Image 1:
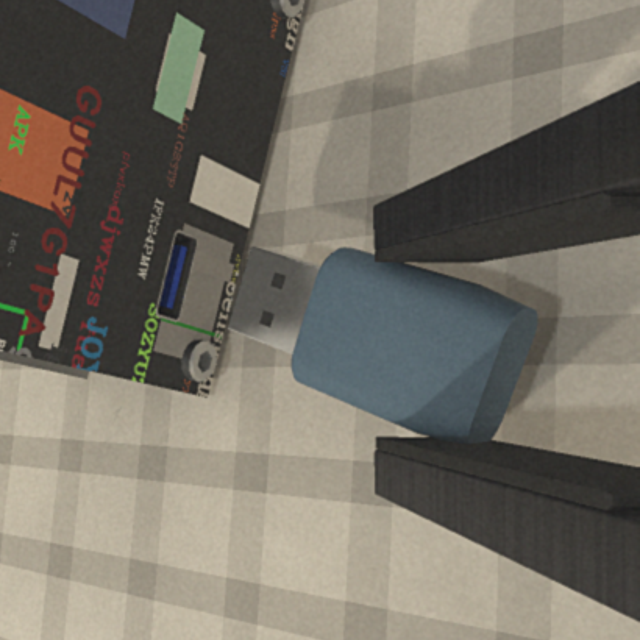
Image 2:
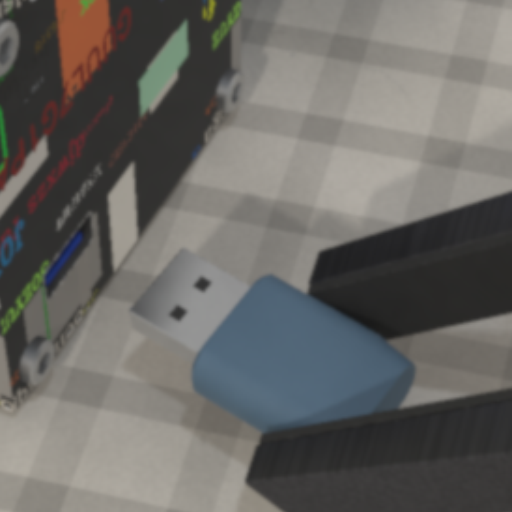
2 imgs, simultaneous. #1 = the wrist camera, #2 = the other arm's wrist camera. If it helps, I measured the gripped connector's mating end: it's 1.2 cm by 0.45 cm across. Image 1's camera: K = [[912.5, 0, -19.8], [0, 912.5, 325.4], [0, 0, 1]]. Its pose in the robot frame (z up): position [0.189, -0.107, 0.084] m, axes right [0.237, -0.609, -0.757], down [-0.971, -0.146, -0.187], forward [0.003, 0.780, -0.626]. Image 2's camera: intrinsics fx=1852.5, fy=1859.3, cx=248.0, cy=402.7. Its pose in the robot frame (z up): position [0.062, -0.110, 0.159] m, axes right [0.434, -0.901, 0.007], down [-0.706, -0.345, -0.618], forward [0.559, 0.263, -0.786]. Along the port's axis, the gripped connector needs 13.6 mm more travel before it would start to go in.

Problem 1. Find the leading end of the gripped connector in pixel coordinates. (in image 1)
[248, 288]
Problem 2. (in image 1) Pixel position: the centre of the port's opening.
[177, 276]
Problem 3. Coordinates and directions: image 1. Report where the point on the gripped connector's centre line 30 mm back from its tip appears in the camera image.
[458, 363]
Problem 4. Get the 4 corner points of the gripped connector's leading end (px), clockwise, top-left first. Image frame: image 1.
[250, 245], [269, 247], [245, 329], [226, 328]
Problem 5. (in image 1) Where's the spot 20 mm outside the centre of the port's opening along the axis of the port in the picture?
[292, 291]
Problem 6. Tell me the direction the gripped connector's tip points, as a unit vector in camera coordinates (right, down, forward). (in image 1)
[-0.59, -0.32, 0.74]
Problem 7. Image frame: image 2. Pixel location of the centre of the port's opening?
[68, 256]
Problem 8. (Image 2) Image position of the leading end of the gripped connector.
[157, 287]
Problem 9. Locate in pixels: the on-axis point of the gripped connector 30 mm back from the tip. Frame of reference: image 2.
[346, 398]
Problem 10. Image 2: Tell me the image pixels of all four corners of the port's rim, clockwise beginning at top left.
[90, 211], [92, 238], [46, 301], [43, 275]
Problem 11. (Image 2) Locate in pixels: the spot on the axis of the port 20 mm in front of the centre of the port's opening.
[202, 306]
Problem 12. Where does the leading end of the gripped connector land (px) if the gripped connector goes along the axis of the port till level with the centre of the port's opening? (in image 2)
[66, 253]
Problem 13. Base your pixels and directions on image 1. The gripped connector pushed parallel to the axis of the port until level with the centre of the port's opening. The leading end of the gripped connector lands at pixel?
[172, 278]
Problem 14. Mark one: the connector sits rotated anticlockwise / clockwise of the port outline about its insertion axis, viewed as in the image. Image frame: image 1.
anticlockwise
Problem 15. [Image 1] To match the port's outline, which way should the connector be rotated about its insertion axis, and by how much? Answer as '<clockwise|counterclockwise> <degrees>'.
clockwise 10
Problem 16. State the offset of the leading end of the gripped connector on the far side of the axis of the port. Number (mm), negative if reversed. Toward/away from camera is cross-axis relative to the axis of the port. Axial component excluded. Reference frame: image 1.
-1.0
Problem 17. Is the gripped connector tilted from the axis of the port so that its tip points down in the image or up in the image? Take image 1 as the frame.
up
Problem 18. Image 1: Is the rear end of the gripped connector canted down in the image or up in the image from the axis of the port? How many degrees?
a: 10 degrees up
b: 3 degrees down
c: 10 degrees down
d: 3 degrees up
c
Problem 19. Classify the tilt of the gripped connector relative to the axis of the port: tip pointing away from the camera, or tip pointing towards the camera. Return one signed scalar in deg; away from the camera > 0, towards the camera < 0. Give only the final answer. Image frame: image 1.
-1
